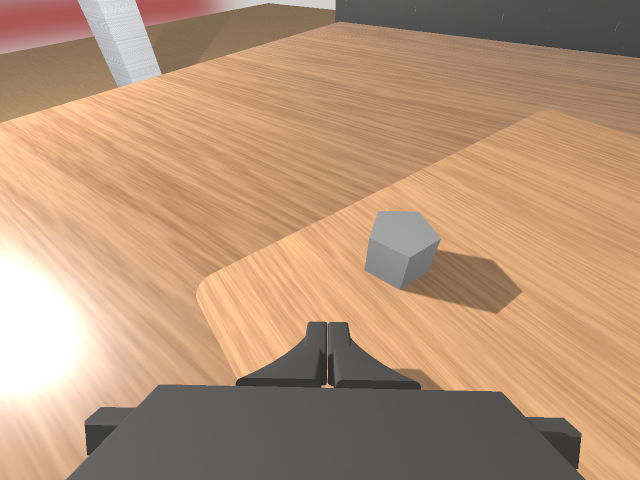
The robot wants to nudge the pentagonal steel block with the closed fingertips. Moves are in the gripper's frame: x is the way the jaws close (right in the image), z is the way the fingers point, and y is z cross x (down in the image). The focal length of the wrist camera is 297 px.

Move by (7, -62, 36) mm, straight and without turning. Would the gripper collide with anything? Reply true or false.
false

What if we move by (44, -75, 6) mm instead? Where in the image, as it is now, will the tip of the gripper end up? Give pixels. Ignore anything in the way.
(435, 157)

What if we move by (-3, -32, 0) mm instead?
(322, 260)

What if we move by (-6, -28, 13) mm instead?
(315, 264)

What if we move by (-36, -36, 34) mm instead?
(260, 241)

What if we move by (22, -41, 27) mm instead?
(372, 234)
